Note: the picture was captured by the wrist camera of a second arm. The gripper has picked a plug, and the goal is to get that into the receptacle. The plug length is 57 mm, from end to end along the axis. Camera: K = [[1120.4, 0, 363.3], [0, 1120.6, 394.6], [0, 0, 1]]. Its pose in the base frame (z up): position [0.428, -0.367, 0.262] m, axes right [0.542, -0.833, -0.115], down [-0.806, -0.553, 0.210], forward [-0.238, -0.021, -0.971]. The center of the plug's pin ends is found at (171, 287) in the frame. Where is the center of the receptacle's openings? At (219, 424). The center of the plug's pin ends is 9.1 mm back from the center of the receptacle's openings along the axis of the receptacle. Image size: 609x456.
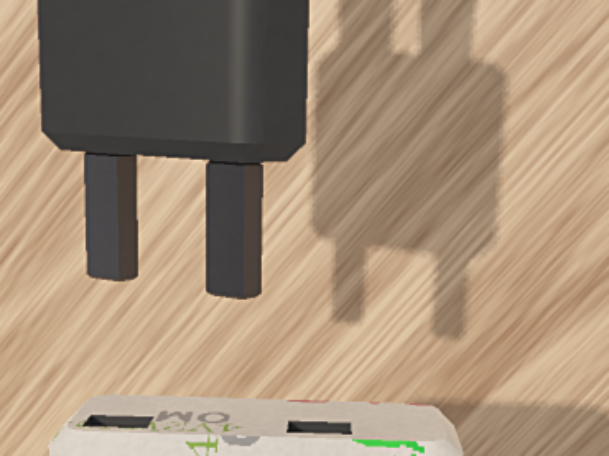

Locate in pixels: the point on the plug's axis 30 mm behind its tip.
(169, 63)

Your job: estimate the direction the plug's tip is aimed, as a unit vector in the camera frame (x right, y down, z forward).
[-0.04, 0.97, 0.25]

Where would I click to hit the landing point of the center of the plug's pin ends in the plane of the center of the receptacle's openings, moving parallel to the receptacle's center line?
(171, 351)

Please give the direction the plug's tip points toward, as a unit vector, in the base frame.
[-0.86, -0.51, -0.03]

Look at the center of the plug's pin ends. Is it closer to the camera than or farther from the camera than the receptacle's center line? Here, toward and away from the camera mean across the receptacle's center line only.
farther

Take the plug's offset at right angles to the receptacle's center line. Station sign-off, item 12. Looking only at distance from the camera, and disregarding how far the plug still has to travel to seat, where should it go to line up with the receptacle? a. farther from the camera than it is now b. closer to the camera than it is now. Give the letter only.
b

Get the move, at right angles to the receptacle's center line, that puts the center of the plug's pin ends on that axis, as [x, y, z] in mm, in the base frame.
[7.0, -13.9, 35.1]

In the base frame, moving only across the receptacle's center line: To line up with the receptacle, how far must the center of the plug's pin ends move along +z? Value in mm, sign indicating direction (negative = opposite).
35.1

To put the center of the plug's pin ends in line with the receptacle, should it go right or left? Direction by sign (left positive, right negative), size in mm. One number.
-5.8

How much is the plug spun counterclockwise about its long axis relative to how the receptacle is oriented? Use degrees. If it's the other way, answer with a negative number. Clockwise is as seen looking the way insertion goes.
-33
